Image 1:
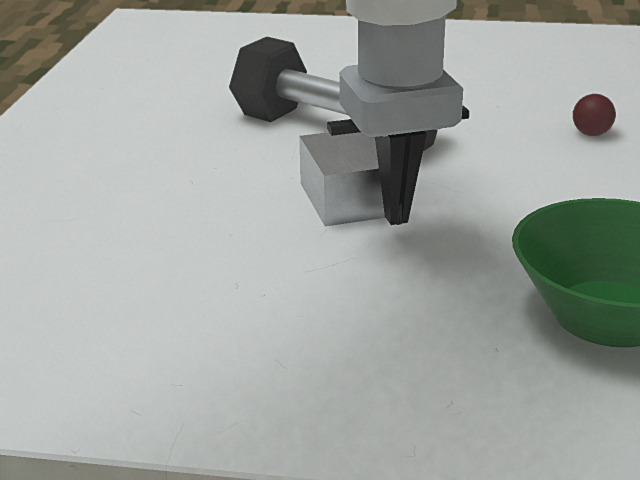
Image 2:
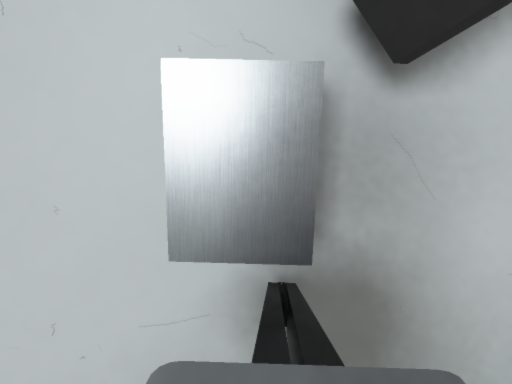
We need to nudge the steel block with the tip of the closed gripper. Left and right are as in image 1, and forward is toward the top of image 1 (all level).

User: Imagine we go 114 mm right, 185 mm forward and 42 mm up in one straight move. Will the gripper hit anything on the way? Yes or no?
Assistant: No
